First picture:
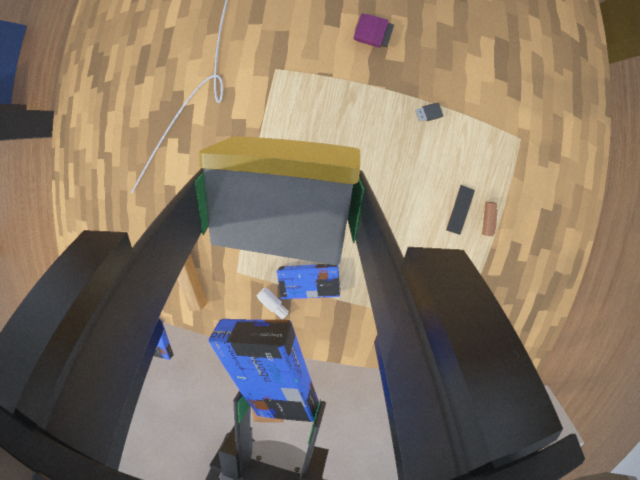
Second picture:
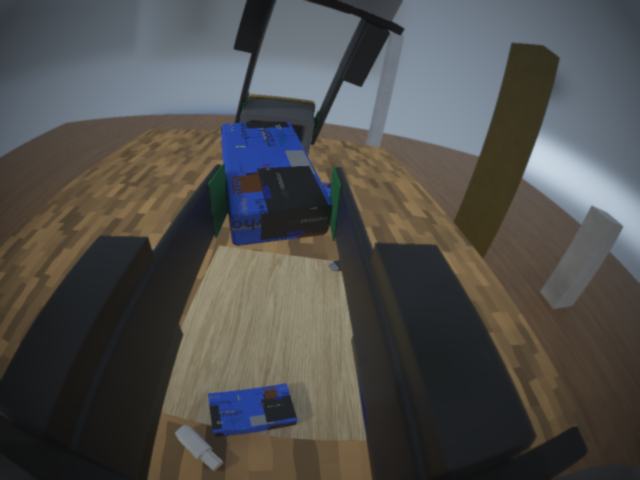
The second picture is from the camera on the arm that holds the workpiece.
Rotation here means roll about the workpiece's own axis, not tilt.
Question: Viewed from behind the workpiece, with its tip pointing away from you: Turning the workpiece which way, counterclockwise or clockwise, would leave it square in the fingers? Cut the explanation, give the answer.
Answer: Counterclockwise
